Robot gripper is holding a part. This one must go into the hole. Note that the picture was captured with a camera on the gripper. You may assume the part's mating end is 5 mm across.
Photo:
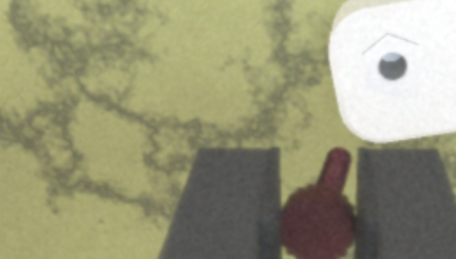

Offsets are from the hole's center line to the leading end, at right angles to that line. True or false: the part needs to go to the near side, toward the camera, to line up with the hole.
True
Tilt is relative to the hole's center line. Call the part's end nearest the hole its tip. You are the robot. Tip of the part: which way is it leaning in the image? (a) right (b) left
a
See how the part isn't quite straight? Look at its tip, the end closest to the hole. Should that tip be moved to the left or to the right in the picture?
Left
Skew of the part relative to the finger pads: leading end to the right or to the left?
Right
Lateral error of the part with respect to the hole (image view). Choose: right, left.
Left
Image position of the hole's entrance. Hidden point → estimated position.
(392, 67)
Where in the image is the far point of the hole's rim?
(392, 81)
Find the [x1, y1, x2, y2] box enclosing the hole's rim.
[378, 53, 407, 81]
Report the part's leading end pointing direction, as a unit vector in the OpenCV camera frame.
[0.15, -0.44, 0.88]
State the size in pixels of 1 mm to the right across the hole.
4.3
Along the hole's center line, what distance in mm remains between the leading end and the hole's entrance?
40.6 mm
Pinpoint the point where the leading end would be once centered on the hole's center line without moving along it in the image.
(400, 135)
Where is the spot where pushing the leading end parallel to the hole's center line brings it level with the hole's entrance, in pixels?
(345, 86)
